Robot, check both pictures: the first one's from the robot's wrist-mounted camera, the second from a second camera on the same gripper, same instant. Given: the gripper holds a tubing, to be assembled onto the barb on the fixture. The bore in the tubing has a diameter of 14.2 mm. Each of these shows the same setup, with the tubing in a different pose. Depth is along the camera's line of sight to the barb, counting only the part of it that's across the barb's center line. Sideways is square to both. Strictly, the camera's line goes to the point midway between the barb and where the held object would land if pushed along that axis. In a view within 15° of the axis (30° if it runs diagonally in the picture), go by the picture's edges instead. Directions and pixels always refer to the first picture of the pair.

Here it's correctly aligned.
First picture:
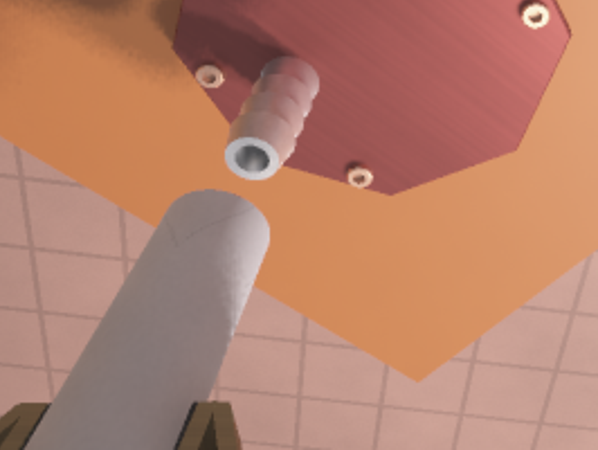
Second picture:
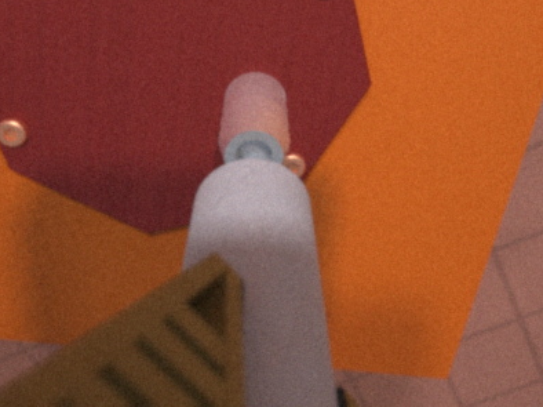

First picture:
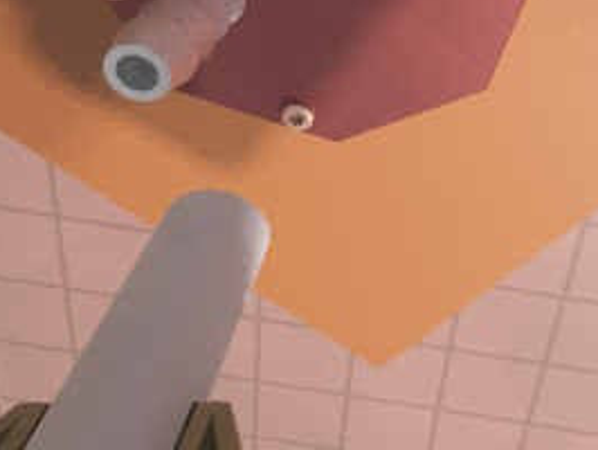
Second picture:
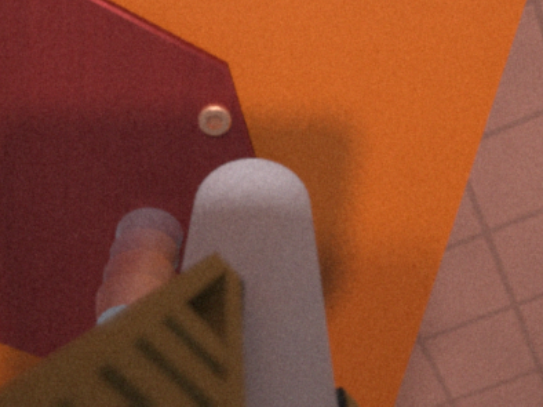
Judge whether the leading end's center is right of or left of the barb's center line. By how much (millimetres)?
25.2 mm right

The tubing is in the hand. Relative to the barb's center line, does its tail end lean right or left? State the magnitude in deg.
2 degrees right

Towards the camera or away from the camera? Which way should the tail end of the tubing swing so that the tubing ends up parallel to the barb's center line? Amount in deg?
2 degrees away

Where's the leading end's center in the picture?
(218, 228)

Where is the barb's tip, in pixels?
(137, 73)

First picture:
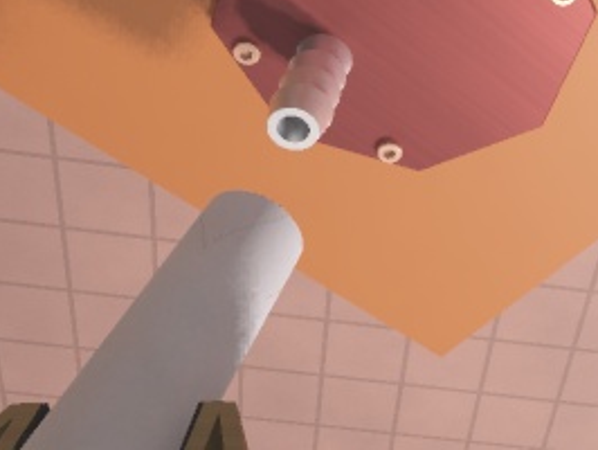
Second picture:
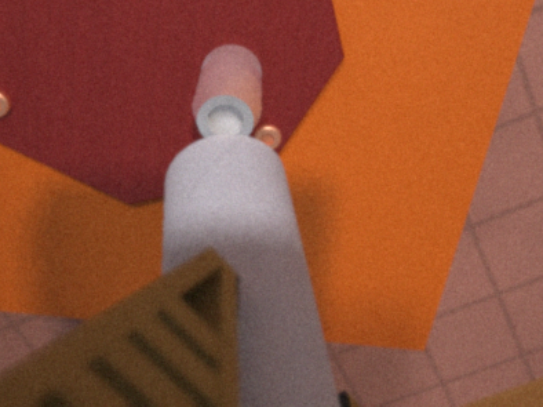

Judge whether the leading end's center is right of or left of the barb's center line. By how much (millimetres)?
0.7 mm right

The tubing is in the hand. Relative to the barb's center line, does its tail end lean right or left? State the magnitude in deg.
10 degrees left

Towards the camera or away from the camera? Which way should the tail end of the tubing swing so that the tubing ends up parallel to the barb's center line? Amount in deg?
5 degrees towards

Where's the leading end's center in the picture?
(254, 229)

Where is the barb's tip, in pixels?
(293, 129)

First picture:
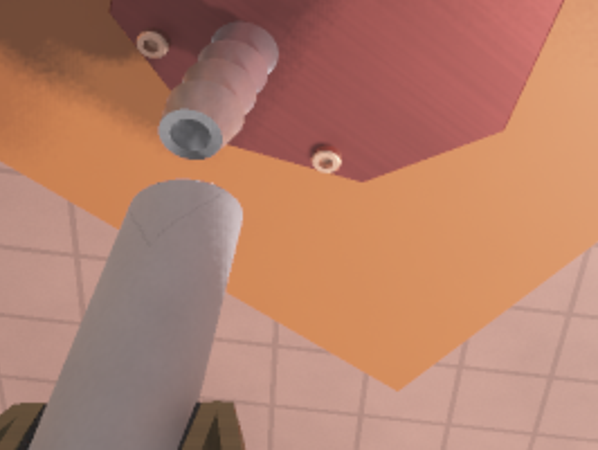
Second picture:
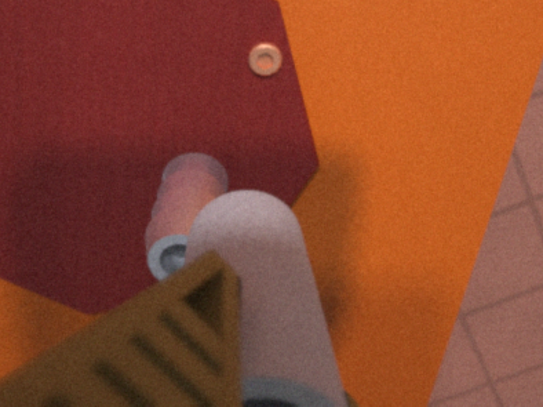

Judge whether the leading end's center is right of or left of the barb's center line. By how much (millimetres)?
6.2 mm right

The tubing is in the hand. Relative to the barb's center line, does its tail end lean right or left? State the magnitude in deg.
11 degrees right

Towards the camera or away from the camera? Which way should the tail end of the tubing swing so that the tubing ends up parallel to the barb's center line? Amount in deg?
3 degrees towards

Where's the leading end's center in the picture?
(187, 213)

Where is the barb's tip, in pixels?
(190, 135)

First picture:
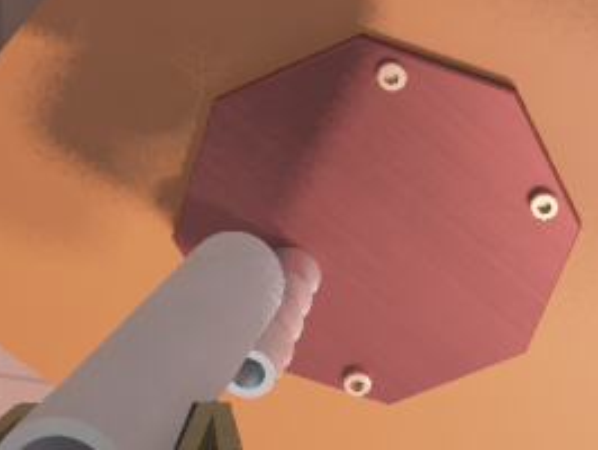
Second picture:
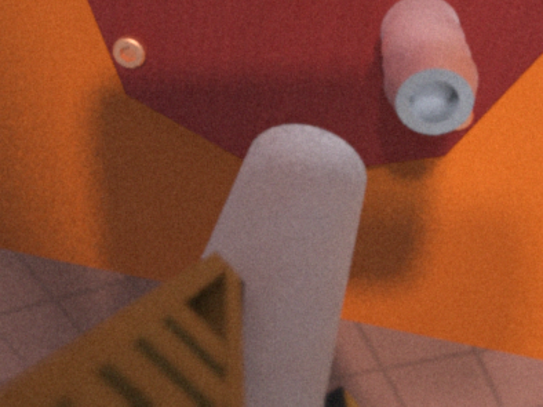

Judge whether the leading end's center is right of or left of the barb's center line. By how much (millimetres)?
9.3 mm left

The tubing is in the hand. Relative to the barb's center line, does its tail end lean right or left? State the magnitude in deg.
7 degrees left

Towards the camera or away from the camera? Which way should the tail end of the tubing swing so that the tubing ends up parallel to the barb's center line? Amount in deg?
9 degrees away

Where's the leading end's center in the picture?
(234, 281)

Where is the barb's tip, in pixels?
(247, 373)
